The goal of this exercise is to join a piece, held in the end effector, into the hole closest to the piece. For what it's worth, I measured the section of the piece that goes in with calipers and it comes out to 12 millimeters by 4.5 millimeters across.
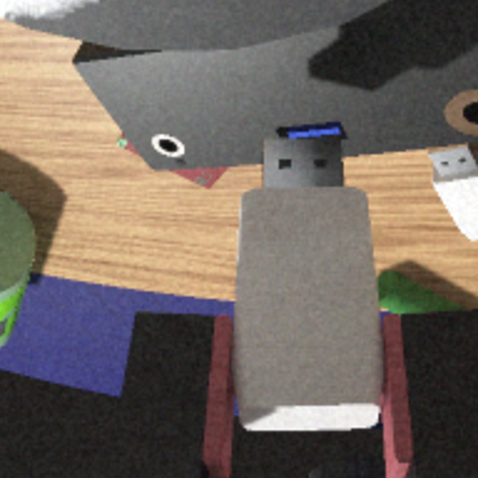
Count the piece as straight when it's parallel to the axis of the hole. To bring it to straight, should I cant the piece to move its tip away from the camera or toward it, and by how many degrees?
Tip toward the camera, 7°
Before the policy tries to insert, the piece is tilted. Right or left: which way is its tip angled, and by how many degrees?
Left, 11 degrees
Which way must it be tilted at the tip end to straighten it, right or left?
right
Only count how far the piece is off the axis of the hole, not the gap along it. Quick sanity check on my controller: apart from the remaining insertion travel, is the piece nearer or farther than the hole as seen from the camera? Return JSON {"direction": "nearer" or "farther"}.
{"direction": "nearer"}
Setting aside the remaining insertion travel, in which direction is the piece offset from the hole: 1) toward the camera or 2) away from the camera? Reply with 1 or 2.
1
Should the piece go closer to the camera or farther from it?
Farther
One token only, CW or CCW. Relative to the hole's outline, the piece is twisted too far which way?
CW
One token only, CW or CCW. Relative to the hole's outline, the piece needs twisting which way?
CCW
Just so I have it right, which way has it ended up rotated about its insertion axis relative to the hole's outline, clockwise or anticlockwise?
Clockwise
